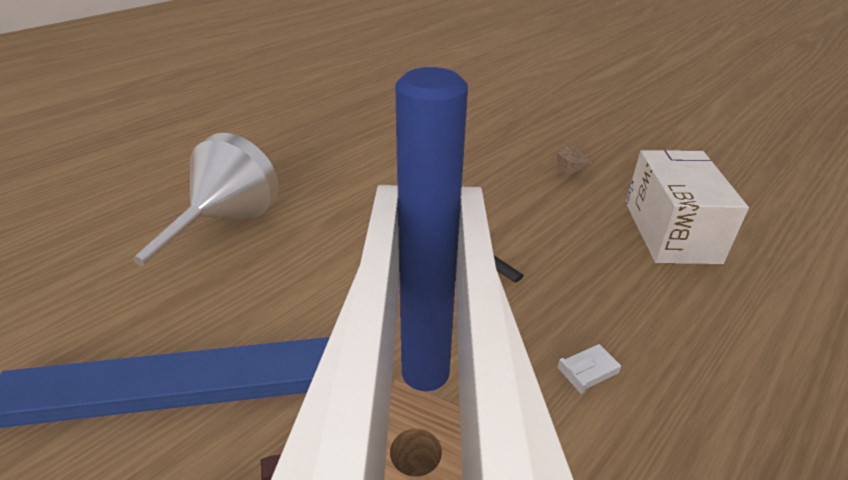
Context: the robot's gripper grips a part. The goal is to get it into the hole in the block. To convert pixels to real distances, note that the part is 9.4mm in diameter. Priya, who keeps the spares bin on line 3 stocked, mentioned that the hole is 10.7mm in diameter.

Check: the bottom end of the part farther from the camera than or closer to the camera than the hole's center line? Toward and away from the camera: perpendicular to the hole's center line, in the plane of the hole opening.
farther
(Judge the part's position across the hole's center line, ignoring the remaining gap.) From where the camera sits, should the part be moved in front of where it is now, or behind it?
in front
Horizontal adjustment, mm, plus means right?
-1.9 mm
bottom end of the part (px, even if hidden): (425, 374)
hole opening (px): (415, 451)
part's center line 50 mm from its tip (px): (430, 146)
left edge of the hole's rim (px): (389, 451)
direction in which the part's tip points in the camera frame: [-0.01, 0.79, 0.62]
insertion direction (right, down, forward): [0.00, 0.79, 0.61]
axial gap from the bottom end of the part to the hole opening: 16.0 mm
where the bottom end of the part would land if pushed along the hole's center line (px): (425, 422)
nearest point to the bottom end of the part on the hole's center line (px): (415, 404)
